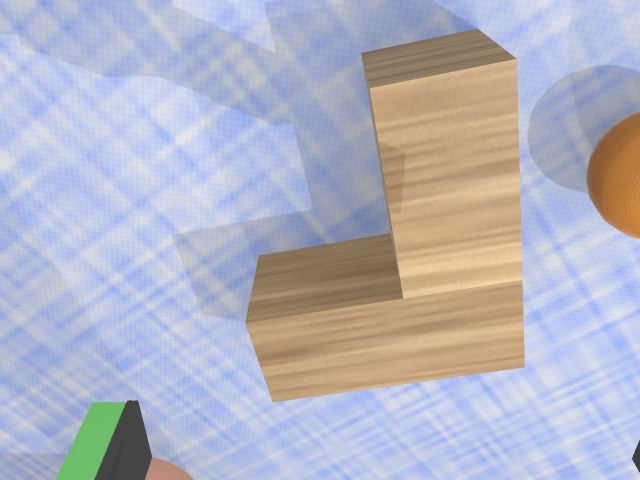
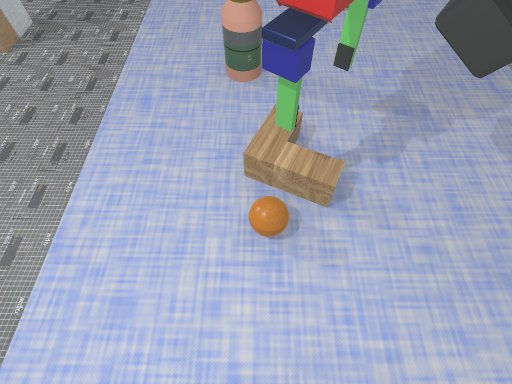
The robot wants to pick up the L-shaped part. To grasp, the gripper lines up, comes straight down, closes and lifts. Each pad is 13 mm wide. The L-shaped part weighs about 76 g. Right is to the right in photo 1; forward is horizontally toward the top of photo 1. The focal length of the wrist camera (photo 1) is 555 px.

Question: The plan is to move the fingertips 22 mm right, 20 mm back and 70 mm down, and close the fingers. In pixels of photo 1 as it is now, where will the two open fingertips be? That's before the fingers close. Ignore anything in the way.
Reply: (303, 282) and (578, 281)

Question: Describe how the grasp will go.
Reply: A finger hits the L-shaped part on the way in.

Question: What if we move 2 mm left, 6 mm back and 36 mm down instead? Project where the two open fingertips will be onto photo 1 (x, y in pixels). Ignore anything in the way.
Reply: (188, 317) and (545, 317)
